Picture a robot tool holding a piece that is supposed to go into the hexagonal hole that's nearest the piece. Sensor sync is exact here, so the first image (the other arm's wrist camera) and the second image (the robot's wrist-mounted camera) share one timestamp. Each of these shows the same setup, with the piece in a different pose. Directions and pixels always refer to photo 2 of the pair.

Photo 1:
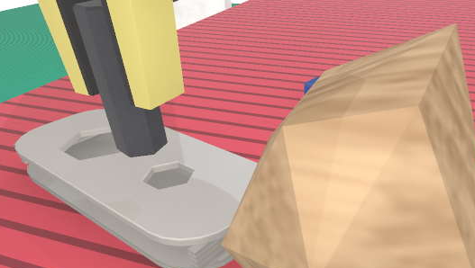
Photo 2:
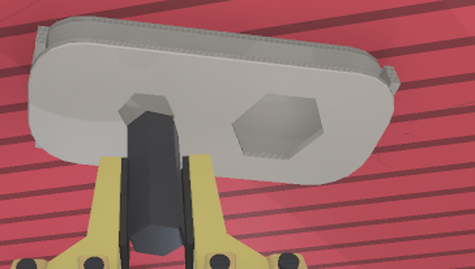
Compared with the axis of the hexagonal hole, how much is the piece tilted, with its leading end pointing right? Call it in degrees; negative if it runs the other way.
-0.8
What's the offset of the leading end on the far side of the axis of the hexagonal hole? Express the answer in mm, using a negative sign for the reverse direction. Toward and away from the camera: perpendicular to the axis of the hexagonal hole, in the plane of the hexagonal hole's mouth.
-5.9
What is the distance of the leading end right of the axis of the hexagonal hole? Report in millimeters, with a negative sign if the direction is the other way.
1.9
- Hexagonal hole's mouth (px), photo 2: (146, 115)
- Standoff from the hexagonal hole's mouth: 12.9 mm

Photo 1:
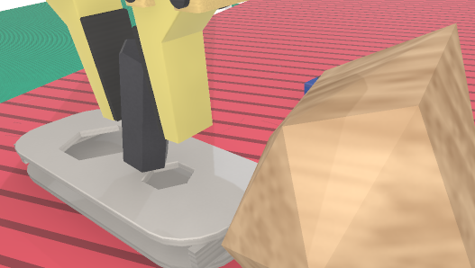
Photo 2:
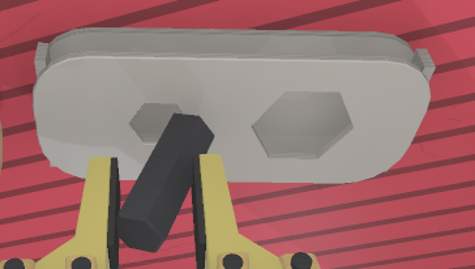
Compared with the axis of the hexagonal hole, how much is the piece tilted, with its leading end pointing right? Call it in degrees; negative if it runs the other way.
21.5
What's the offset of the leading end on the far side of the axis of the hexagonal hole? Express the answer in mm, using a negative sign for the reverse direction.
-0.8
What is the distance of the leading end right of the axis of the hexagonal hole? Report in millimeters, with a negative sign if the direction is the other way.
9.0
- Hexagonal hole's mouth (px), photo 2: (159, 125)
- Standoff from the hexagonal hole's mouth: 4.2 mm
